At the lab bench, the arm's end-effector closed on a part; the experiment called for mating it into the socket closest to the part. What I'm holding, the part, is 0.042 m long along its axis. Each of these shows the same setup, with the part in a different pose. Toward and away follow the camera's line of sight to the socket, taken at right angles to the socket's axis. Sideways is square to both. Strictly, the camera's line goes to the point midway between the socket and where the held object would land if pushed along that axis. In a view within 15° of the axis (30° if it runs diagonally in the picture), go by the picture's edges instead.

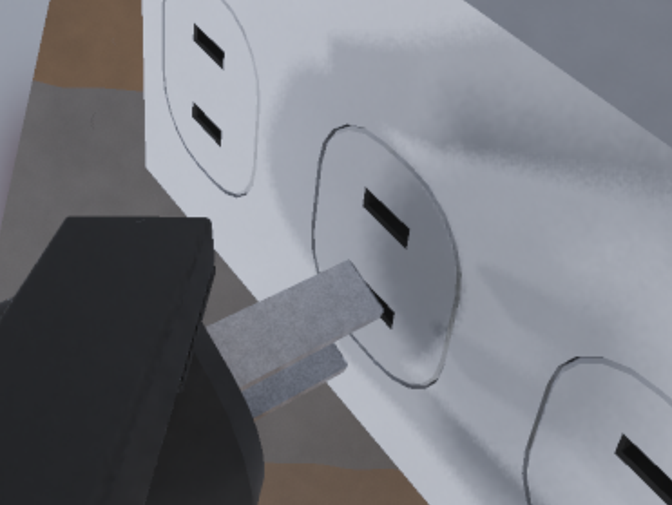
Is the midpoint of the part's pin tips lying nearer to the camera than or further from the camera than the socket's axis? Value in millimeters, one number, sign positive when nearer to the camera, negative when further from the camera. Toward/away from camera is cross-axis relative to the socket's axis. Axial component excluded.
3.1

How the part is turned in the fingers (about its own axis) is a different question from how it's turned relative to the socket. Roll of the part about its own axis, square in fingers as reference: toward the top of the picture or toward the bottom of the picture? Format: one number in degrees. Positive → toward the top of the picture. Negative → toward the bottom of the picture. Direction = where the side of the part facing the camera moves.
-28

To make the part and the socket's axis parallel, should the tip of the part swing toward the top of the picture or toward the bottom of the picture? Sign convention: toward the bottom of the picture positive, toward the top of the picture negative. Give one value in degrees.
0

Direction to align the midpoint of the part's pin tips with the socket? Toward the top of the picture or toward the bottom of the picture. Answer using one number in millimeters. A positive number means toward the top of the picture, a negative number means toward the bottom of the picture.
3.9

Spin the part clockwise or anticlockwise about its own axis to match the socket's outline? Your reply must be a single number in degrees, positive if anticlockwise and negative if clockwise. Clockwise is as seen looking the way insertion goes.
18

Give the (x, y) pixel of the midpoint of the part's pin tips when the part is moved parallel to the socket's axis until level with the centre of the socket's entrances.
(407, 286)

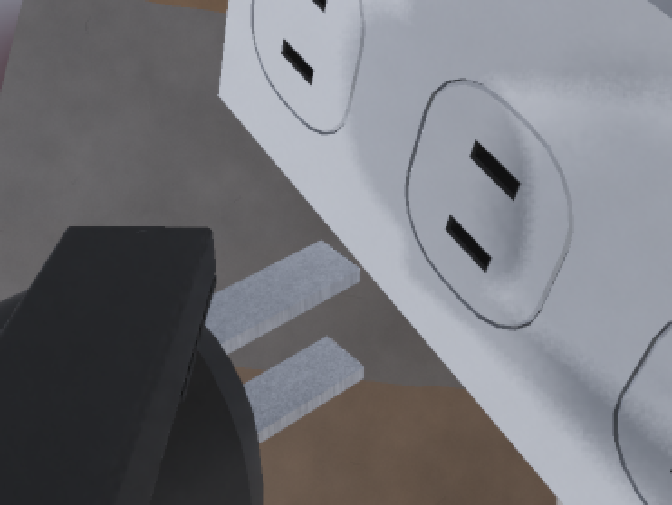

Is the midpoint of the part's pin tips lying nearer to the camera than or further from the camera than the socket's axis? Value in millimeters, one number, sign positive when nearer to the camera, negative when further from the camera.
0.1

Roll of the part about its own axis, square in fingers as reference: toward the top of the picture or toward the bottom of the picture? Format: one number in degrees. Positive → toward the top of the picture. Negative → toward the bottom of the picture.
0

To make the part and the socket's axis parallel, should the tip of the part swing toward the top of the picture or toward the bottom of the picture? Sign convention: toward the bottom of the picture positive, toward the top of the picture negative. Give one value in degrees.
2

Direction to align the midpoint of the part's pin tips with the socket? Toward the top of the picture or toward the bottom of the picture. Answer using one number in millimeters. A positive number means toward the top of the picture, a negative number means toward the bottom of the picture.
3.2

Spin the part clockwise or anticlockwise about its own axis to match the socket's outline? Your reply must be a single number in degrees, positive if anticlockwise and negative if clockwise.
-17

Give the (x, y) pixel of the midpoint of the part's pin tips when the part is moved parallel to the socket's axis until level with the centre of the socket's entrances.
(493, 232)

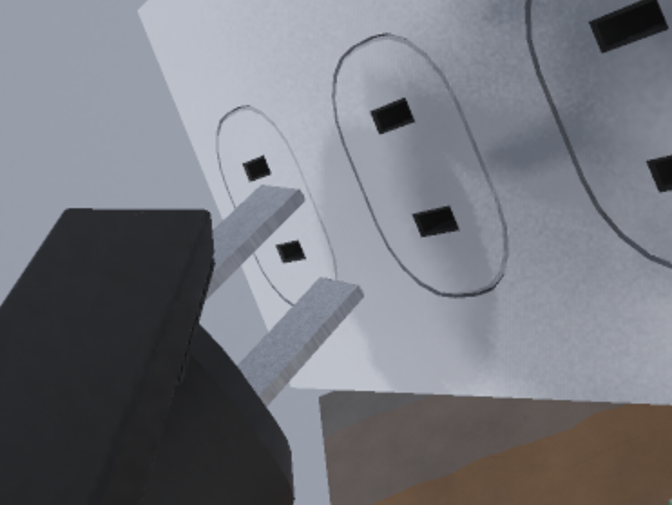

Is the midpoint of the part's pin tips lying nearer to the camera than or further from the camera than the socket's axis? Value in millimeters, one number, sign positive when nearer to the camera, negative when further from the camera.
1.2

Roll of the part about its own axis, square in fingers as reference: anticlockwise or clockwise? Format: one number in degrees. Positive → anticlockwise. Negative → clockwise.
21

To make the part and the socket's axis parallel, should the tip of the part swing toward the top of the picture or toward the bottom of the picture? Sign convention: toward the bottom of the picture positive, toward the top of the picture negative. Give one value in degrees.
19

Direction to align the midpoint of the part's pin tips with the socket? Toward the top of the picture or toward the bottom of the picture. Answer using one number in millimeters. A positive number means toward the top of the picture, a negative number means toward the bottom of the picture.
2.1

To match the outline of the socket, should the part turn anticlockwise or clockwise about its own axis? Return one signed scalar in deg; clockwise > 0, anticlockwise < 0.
-16

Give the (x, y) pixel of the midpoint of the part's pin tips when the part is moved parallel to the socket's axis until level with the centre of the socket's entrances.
(427, 184)

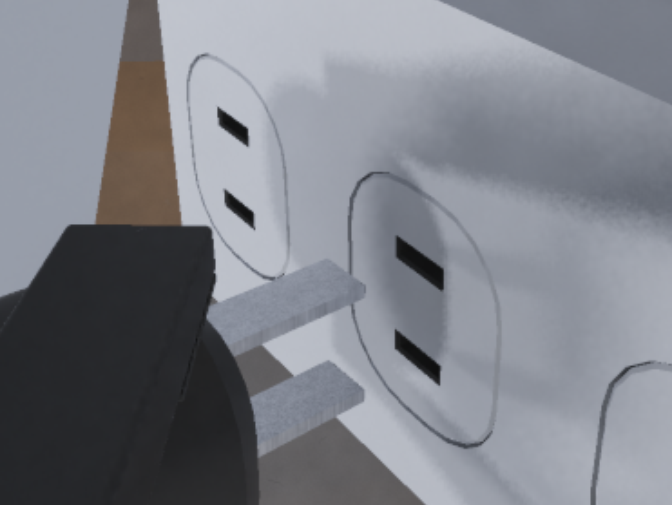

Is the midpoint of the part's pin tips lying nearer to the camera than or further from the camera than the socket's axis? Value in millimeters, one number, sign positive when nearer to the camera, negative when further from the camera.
-1.1

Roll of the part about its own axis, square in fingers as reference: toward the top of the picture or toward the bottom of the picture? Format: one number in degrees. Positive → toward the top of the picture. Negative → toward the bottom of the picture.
3

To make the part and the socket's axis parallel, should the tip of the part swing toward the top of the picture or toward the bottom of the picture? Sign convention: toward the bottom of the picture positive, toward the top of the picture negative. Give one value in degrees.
-2

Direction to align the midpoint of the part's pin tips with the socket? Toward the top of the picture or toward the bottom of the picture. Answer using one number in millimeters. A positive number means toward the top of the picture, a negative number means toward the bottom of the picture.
-1.8

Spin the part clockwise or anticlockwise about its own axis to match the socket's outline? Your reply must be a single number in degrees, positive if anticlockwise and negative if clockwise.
-3

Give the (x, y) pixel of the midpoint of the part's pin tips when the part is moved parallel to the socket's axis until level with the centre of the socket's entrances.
(405, 298)
